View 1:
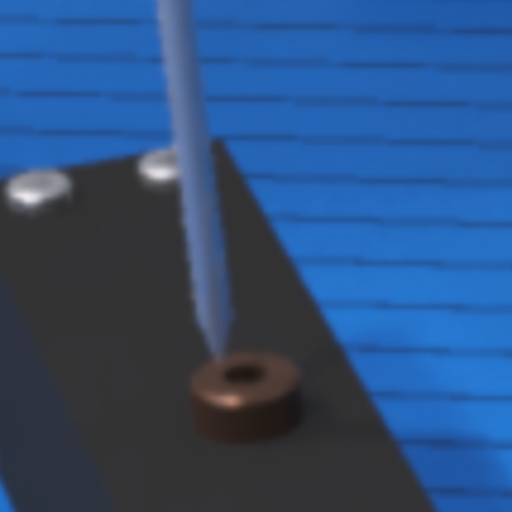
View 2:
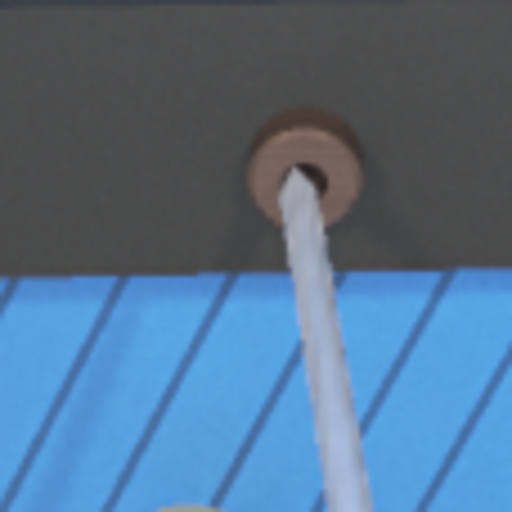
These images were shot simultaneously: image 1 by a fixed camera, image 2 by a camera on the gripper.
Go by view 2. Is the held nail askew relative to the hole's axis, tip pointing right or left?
left
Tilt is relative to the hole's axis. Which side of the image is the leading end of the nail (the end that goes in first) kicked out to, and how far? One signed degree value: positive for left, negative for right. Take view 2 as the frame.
6°
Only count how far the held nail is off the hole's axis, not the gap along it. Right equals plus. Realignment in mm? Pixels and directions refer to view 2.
1 mm
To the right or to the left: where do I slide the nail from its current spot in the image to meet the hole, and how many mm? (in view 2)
To the right, 1 mm
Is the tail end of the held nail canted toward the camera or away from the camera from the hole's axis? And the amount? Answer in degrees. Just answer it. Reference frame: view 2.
1 degree toward
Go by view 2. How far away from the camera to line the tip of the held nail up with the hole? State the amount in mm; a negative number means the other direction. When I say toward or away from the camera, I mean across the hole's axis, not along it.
+2
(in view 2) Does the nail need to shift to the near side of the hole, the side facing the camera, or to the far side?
far
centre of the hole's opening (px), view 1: (244, 374)
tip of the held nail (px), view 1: (220, 365)
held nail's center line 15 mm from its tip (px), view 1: (195, 168)
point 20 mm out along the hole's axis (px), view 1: (220, 122)
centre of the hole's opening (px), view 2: (304, 183)
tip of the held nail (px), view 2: (294, 170)
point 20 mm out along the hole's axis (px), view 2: (296, 342)
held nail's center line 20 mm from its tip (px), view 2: (320, 326)
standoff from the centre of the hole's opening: 1 mm
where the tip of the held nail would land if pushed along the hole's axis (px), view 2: (294, 160)
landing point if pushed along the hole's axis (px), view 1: (222, 382)
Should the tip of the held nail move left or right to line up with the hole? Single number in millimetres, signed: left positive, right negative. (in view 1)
-2
